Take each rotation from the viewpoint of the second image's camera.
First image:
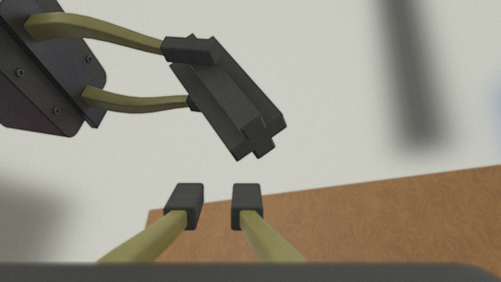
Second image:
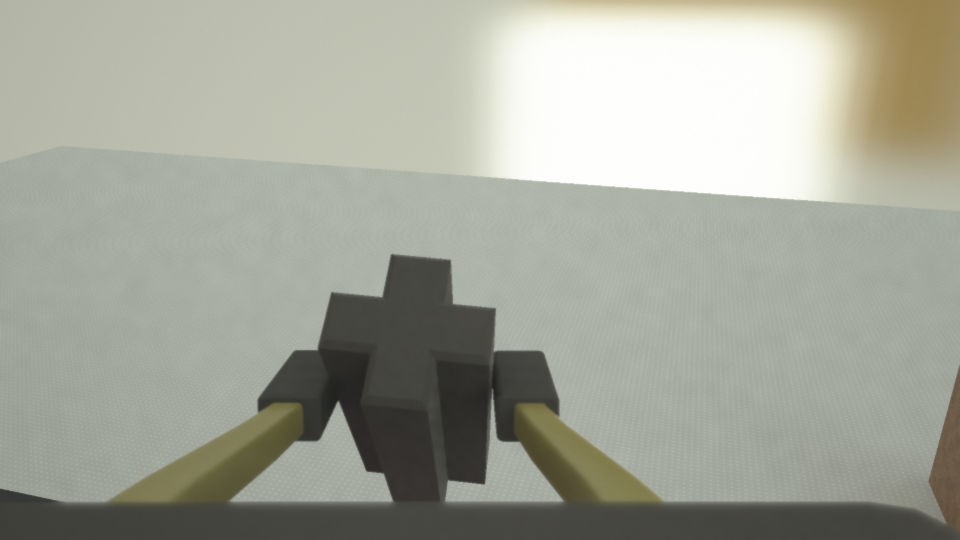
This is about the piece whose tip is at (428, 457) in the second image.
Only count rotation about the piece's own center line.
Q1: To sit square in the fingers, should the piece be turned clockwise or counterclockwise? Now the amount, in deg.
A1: 6° counterclockwise
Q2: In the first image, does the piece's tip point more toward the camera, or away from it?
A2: Toward
